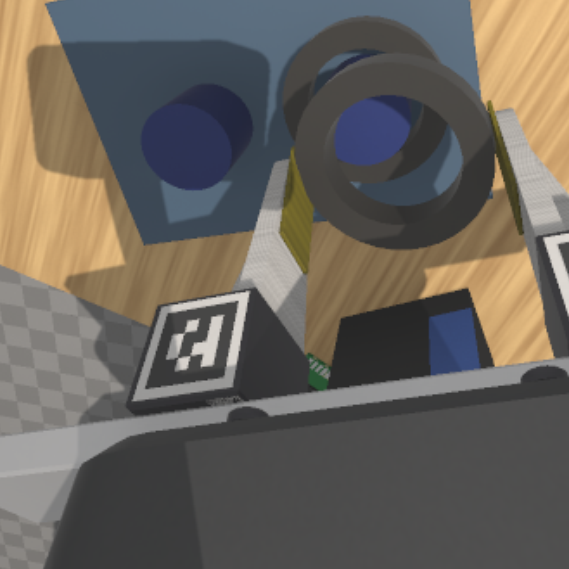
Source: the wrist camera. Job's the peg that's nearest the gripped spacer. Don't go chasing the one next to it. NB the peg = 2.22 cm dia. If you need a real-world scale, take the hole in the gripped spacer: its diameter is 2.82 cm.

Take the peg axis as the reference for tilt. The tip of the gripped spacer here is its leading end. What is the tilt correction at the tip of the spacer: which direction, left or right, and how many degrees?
Left, 7°
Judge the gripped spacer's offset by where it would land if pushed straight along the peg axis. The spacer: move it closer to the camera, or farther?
Closer
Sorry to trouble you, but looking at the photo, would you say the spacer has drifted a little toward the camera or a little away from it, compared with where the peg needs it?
away
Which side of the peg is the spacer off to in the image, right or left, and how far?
Right, 8.9 mm
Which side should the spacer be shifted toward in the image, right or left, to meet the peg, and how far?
Left, 8.9 mm
